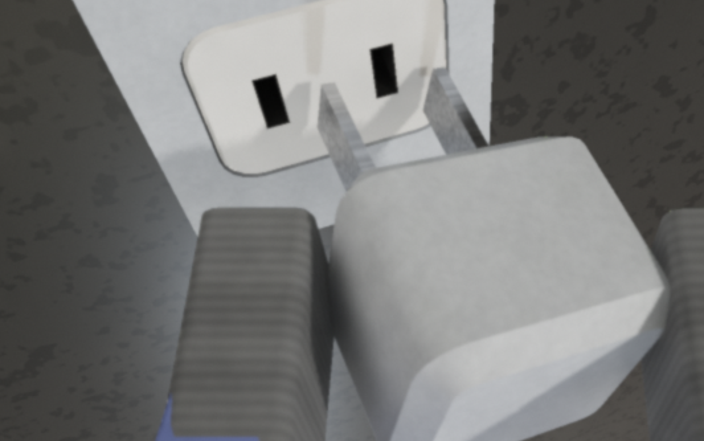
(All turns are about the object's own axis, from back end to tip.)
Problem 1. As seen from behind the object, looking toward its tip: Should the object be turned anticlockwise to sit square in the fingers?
Yes
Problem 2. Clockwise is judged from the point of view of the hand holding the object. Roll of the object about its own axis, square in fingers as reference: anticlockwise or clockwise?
Clockwise
